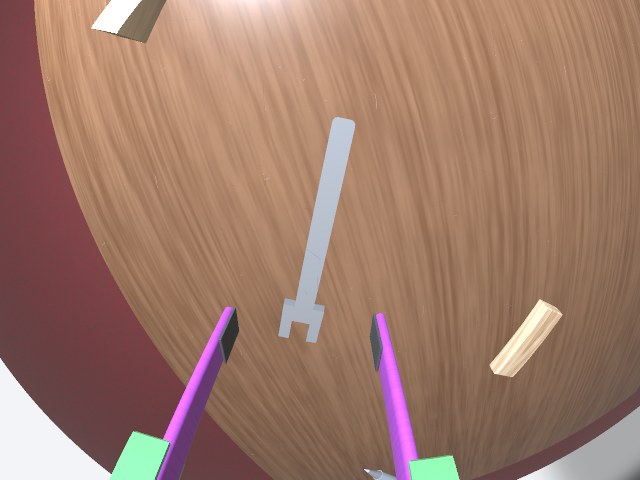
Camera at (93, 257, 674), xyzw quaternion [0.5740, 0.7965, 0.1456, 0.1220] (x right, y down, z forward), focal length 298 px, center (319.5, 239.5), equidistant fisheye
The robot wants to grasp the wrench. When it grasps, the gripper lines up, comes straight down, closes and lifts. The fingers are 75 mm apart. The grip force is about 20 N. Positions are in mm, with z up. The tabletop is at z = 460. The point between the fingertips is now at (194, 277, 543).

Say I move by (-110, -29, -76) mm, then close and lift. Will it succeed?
No

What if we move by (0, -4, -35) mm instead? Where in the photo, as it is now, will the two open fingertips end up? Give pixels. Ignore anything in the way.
(245, 285) and (358, 290)

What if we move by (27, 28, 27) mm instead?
(267, 398) and (402, 400)
